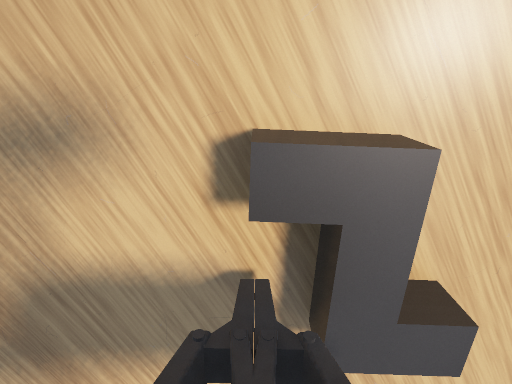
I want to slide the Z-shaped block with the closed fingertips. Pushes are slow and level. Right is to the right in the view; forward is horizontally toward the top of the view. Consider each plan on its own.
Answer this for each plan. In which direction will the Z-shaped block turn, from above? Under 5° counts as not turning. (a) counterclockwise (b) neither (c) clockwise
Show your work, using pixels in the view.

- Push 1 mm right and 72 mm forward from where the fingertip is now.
Center of mass: [359, 256]
Path: [254, 293] to [256, 149]
Looking along the push, its line passes 47 mm left of the center of mass.
Pushing on the left turns it clockwise.
Answer: c

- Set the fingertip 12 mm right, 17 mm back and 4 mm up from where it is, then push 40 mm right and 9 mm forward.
Center of mass: [359, 256]
Path: [278, 327] to [361, 313]
Looking along the push, its line passes 33 mm right of the center of mass.
Pushing on the right turns it counterclockwise.
Answer: a

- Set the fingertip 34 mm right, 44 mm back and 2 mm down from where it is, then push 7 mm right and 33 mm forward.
Center of mass: [359, 256]
Path: [316, 358] to [334, 309]
Looking along the push, its line passes 1 mm right of the center of mass.
That leaves almost no lever to turn it.
Answer: b
